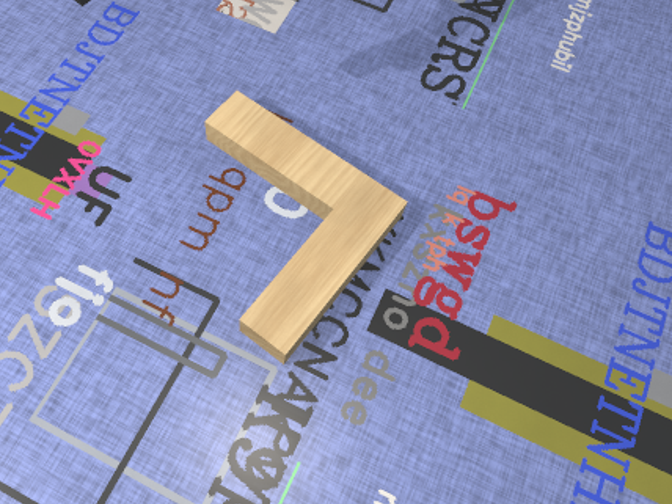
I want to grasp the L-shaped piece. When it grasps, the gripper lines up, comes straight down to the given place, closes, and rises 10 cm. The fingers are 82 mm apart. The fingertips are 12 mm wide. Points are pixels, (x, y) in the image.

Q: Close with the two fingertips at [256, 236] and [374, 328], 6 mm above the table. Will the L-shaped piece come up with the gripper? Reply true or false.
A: true
